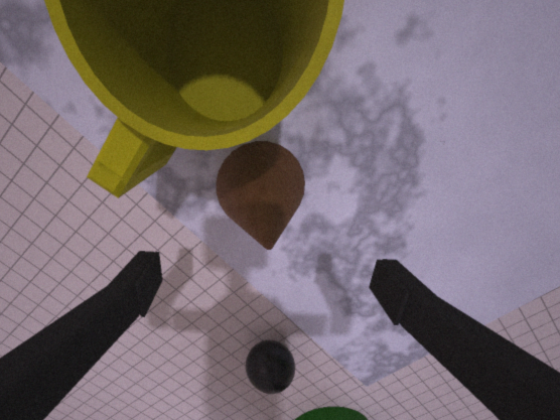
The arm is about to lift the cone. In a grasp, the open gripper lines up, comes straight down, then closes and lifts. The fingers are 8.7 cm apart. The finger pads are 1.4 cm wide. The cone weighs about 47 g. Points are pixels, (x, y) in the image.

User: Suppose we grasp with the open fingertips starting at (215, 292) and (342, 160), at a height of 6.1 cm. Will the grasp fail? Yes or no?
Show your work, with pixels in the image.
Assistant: Way in: clear.
The fingers overlap it by 2.3 cm from their tips.
Width at the pads: 1.7 cm
Once gripped, the pads press on it about 20° from head-on.
Weight: about 47 g
Center of mass: (261, 198), 0.3 cm horizontally from the middle of where it's gripped
The pads can hold that.
Answer: No
